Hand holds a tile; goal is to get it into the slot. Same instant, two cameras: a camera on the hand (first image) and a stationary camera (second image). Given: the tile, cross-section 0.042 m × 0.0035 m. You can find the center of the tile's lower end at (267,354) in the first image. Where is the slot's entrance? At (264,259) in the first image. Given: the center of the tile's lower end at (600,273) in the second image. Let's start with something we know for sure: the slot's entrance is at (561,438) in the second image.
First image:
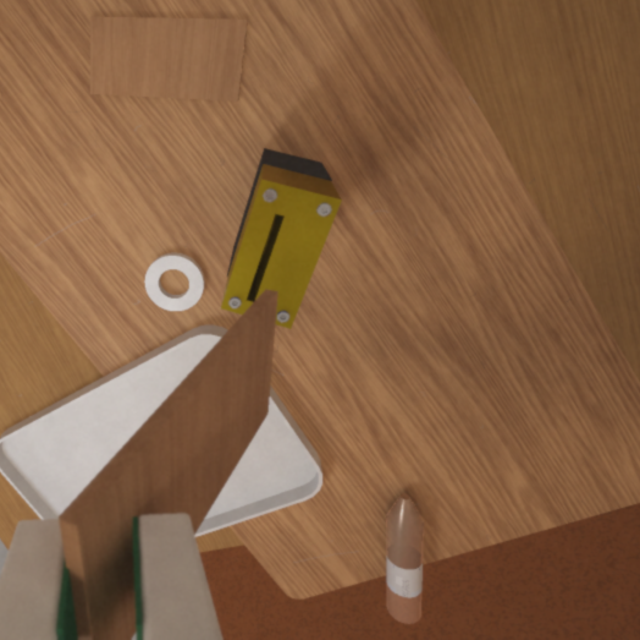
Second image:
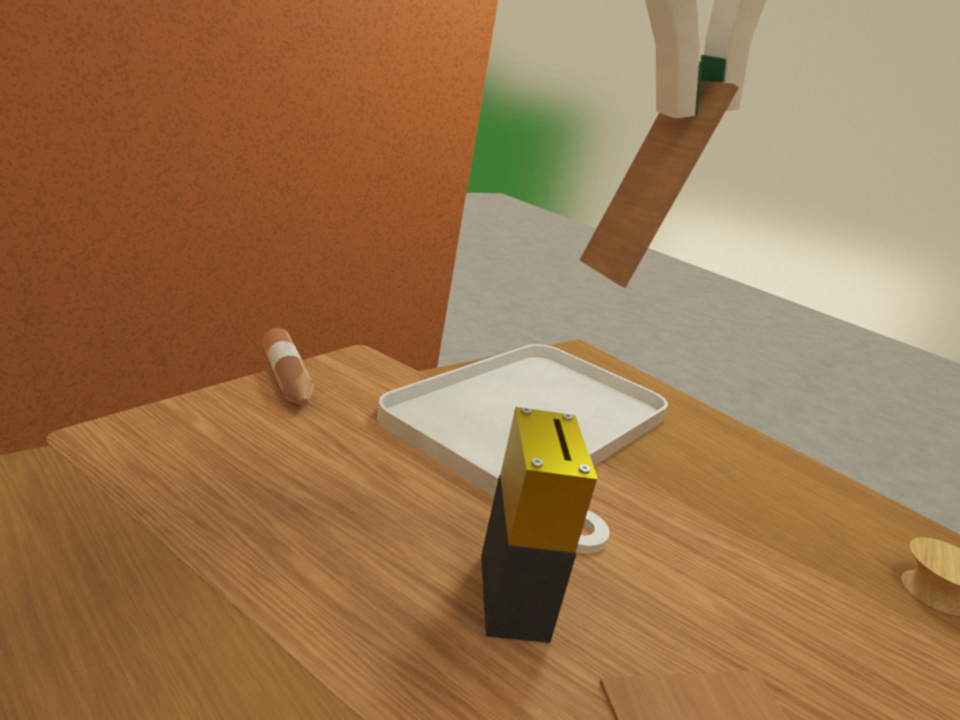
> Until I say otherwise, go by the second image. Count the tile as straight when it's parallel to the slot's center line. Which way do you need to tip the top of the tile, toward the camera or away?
toward
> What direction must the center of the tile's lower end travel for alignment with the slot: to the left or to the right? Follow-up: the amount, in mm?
Right, 1.8 mm
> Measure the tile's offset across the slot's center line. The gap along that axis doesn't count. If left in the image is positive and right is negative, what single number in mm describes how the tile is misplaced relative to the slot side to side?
+1.8 mm
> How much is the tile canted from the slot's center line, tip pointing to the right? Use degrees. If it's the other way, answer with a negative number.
-15
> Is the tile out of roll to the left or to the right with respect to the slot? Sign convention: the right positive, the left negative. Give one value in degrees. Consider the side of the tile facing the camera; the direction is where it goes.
14
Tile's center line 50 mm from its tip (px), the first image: (192,458)
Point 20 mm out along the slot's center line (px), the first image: (263,275)
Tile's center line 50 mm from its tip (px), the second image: (656,172)
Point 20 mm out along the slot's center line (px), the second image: (570,404)
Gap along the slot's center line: 88.5 mm
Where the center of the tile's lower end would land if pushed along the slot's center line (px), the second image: (558,438)
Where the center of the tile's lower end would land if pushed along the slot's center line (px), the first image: (268,260)
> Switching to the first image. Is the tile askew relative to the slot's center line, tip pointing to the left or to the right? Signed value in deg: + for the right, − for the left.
19
